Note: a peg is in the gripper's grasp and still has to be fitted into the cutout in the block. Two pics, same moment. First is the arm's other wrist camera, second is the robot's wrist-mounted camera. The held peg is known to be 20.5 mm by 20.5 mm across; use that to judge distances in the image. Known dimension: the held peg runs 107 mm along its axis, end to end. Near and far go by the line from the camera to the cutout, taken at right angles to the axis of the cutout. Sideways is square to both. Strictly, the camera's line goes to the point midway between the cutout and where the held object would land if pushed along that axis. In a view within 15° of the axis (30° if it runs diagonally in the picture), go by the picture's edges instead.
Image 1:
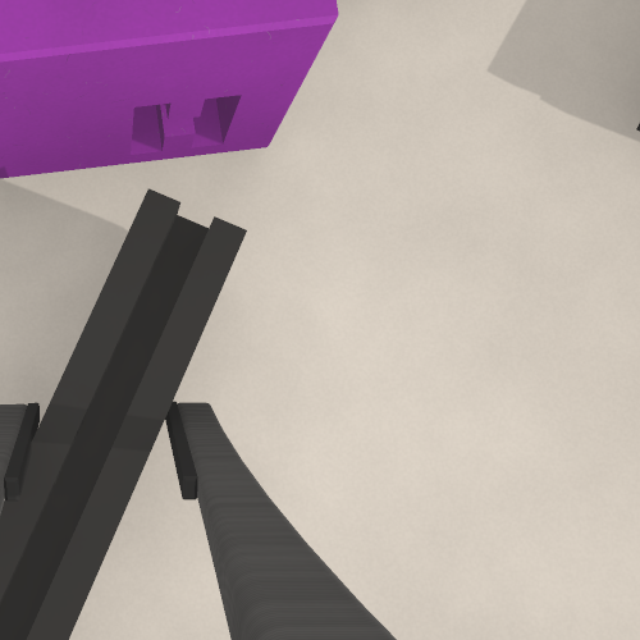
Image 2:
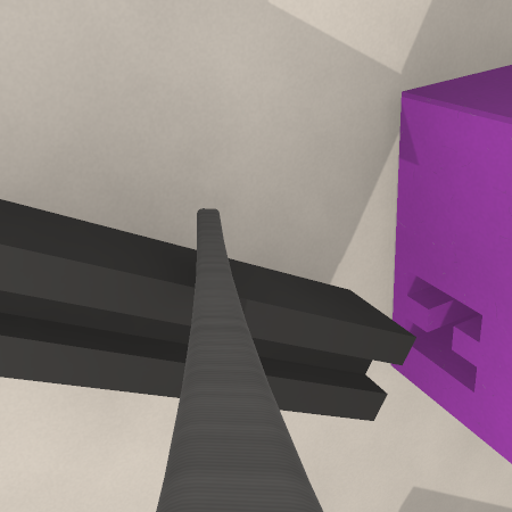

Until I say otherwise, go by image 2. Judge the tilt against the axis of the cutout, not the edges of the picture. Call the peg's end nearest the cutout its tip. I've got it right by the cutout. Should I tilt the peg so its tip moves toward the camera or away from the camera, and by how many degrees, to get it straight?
Tip toward the camera, 24°
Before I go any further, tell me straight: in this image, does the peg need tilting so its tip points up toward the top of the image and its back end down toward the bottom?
Yes
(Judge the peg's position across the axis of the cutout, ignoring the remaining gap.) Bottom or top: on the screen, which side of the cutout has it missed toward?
top
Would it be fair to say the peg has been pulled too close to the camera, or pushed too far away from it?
pushed
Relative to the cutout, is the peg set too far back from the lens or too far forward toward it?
Too far back from the lens, 0.7 mm.
